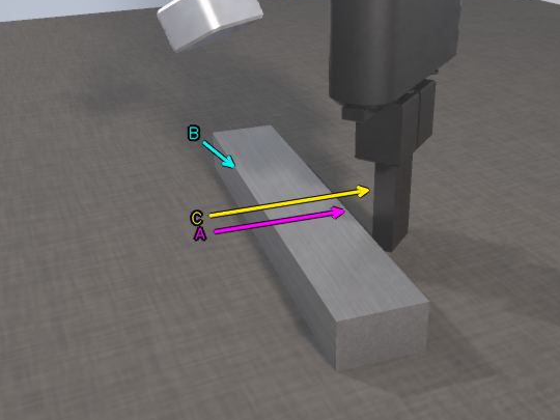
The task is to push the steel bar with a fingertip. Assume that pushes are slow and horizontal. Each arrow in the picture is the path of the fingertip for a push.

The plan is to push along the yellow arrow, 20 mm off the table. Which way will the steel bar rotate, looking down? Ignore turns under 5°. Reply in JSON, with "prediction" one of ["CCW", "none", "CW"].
{"prediction": "CW"}
